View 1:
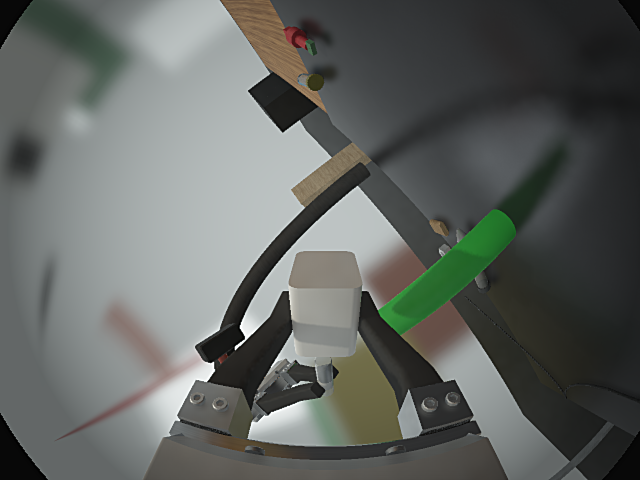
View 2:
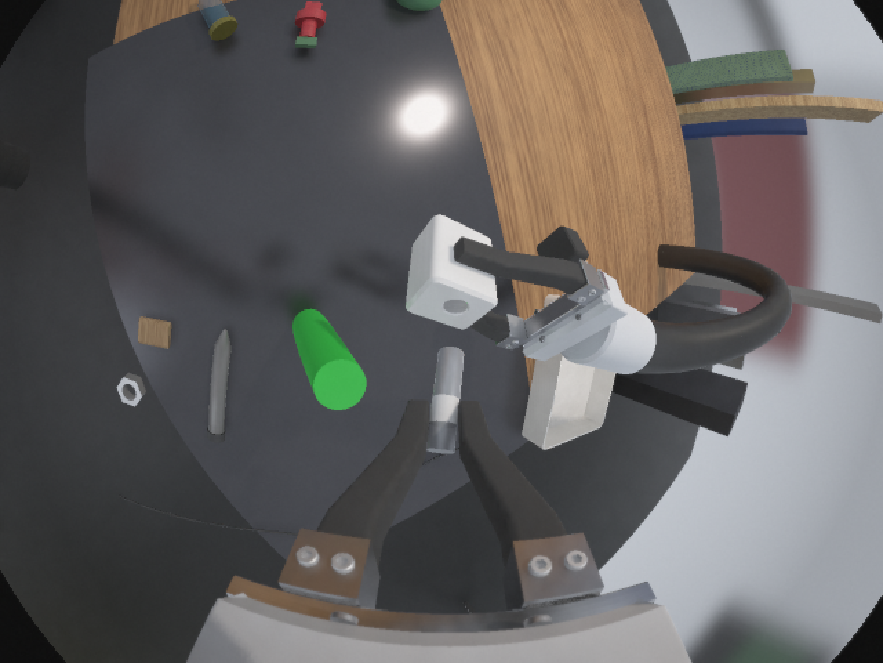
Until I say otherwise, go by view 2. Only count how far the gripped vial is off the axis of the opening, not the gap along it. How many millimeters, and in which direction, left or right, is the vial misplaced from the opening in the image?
2 mm, left
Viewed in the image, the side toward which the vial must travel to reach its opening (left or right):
Right
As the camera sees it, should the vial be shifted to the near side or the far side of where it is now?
the far side
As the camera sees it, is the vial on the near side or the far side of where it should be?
the near side
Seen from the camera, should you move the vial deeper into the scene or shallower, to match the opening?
Deeper
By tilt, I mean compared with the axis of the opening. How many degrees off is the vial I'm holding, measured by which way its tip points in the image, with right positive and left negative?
5°
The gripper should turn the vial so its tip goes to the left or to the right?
So the tip goes to the left.
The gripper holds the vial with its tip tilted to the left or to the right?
The tip is tilted to the right.
